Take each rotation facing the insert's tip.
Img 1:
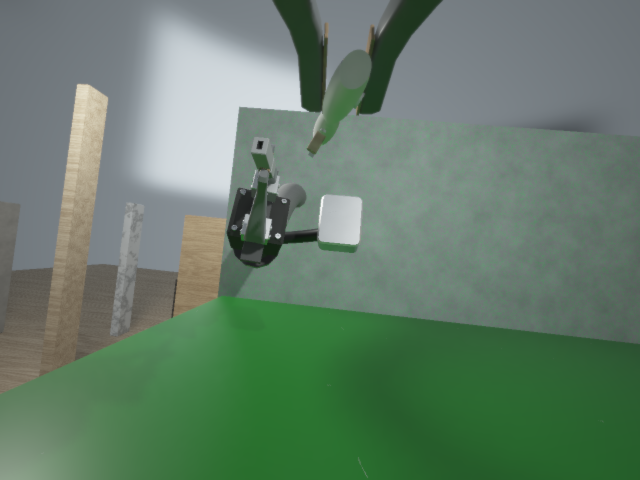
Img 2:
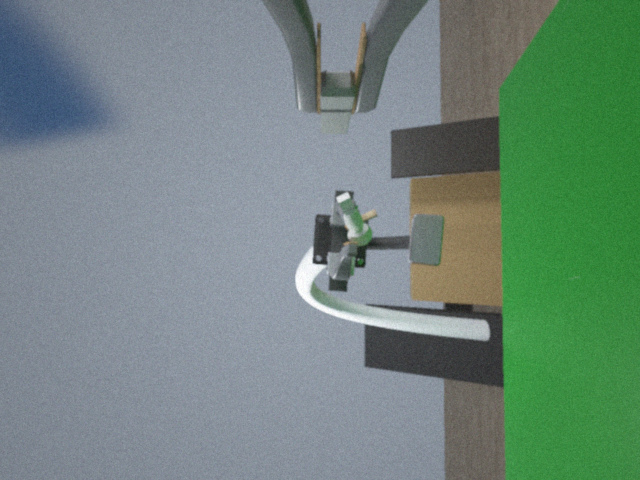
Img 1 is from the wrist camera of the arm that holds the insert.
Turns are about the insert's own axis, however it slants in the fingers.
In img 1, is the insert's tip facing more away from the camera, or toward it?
Away
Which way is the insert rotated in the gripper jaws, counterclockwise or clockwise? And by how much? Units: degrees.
Counterclockwise, 28°
